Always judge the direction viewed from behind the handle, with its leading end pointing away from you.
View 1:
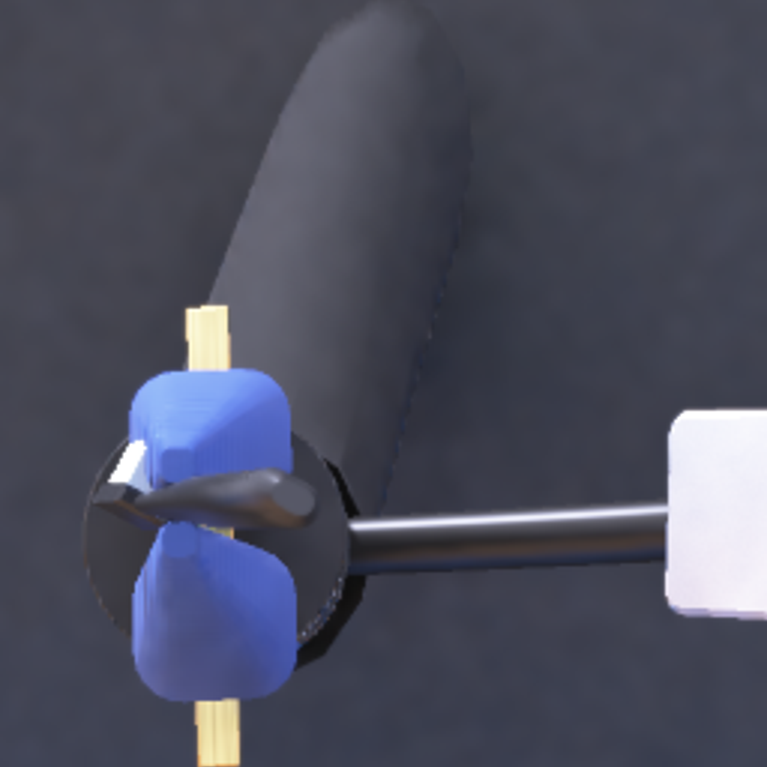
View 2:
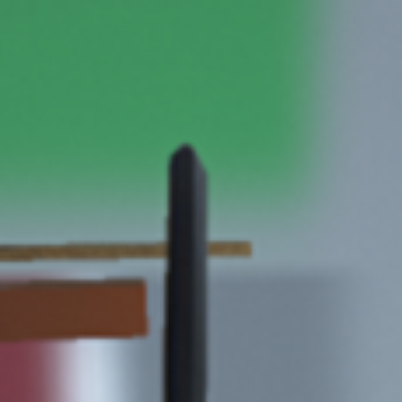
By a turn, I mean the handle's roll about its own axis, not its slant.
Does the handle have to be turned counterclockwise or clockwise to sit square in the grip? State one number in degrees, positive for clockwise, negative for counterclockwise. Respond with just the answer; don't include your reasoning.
29
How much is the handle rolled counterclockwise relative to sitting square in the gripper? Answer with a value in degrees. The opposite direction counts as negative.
29
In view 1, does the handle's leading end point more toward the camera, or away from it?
toward
